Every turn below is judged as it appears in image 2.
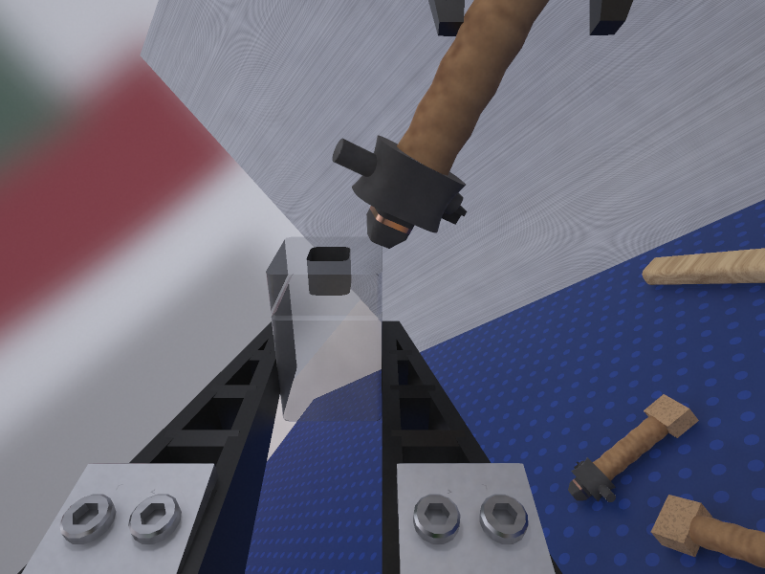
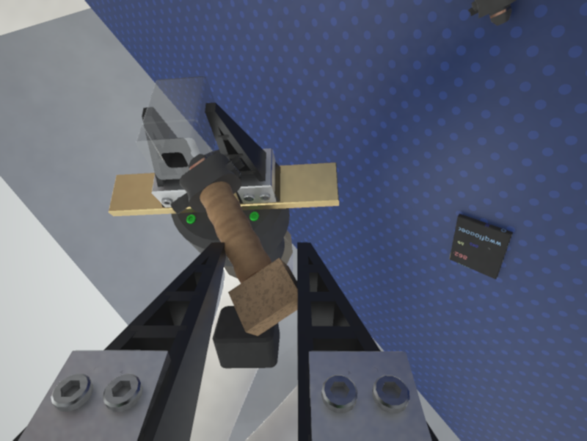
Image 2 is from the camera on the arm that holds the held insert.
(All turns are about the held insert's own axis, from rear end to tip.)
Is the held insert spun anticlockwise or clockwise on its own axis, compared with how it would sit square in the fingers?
Anticlockwise

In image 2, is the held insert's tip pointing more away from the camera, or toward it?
Away
